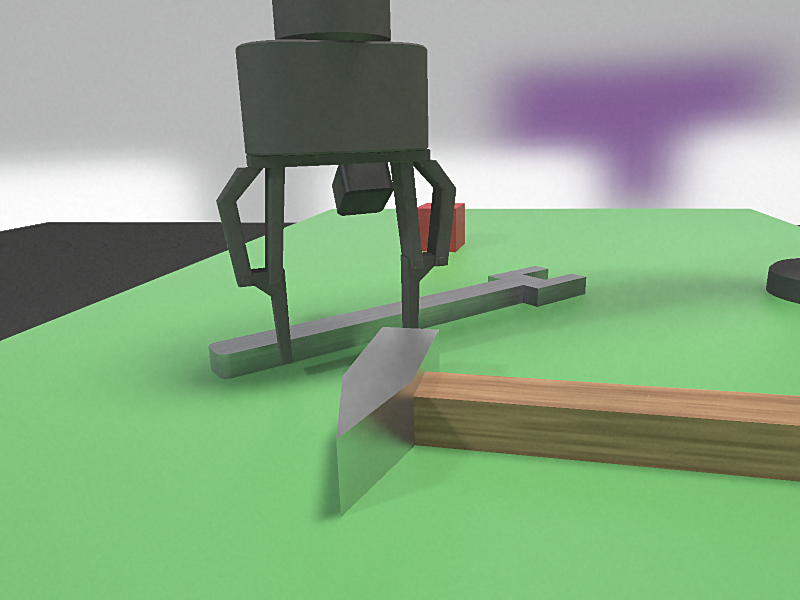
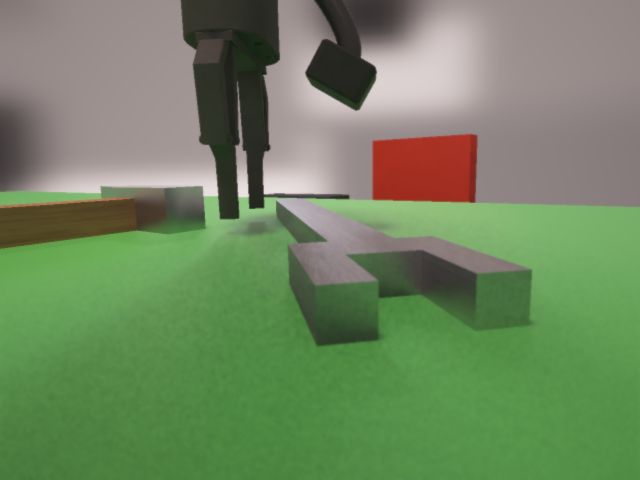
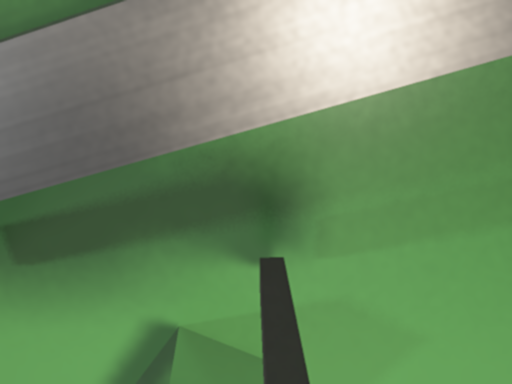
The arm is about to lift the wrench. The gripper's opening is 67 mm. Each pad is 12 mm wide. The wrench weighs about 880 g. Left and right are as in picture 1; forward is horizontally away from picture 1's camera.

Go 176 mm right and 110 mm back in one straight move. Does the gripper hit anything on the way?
Yes
